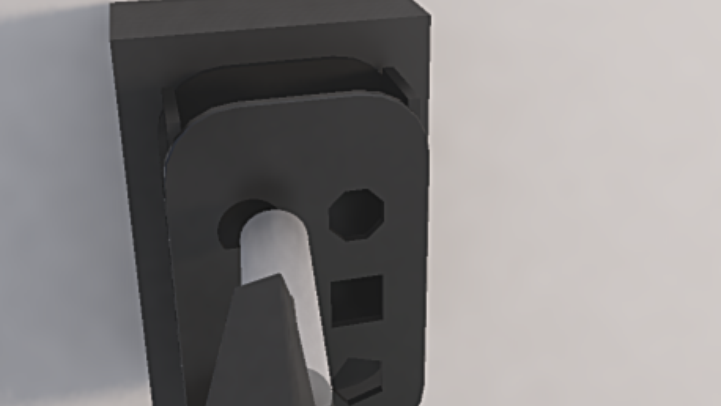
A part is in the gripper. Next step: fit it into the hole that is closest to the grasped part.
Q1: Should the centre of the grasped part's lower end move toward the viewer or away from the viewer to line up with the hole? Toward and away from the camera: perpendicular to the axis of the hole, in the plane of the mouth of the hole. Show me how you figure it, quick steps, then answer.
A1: Tip at [274, 238], hole at [251, 229]
Gap along the axis ≈ 9.2 mm
Pushed straight in, it lands at [267, 220]
Its miss has a component of 3.3 px toward the viewer
Scale that way ≈ 3.67 px/mm
Offset = 3.3 / 3.67 = 0.9 mm
Answer: away
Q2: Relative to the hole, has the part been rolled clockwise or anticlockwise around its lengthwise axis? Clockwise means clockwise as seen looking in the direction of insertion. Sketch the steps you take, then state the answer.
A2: Across its tip, its midline runs from [242, 249] to [305, 228]
Matched to the hole, that would run from [240, 241] to [307, 236]
So it's rolled about 17° anticlockwise
Answer: anticlockwise
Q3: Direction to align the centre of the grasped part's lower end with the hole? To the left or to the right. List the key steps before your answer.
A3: Tip at [274, 238], hole at [251, 229]
Gap along the axis ≈ 9.2 mm
Pushed straight in, it lands at [267, 220]
Its miss has a component of 18.6 px to the right
Scale that way ≈ 4.26 px/mm
Offset = 18.6 / 4.26 = 4.4 mm
Answer: left
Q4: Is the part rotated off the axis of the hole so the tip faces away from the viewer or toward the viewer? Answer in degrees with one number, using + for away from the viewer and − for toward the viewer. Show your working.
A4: If it were straight, the part would be seen about 31° from end-on
It's seen about 32° from end-on
Its tail end leans 32 - 31 = 1° away from the viewer, so its tip points toward the viewer
Answer: -1
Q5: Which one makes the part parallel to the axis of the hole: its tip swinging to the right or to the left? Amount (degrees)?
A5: 7 degrees left
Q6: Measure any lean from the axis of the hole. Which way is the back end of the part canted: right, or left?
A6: It's canted left.
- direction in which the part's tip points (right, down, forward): [-0.15, -0.42, 0.90]
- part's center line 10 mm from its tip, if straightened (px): [281, 261]
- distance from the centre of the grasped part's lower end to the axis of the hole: 4.5 mm
